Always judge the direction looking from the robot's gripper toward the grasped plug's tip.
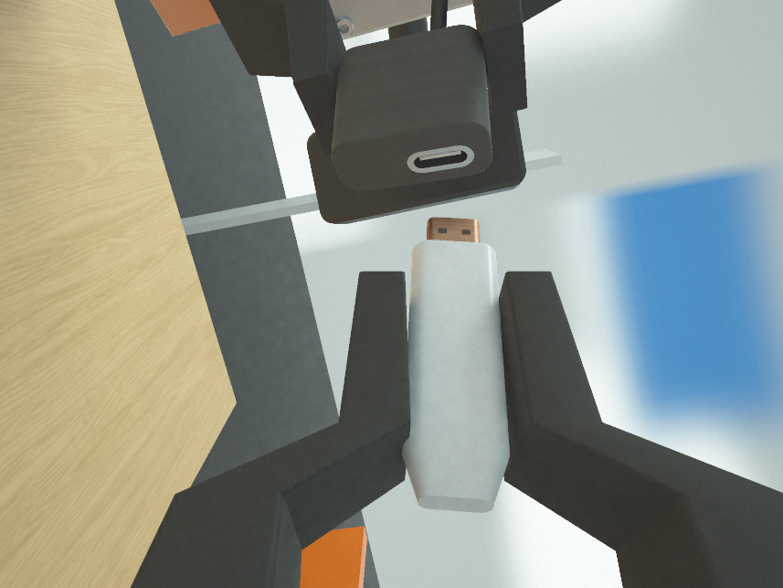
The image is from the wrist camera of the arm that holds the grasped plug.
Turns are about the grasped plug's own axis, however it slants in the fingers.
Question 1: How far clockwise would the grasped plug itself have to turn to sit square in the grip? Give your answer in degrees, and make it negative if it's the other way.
-1

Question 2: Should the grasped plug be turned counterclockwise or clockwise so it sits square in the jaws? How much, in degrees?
1° counterclockwise
